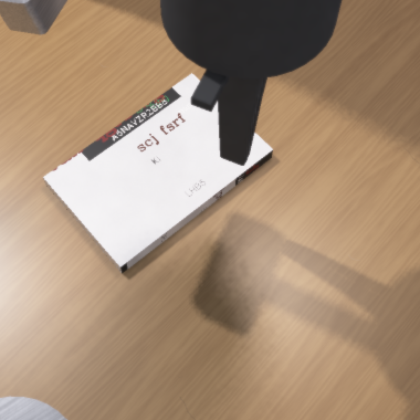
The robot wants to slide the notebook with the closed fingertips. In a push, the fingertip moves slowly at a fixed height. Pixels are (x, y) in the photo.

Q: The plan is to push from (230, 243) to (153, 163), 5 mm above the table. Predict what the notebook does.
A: It slides along with almost no turn.
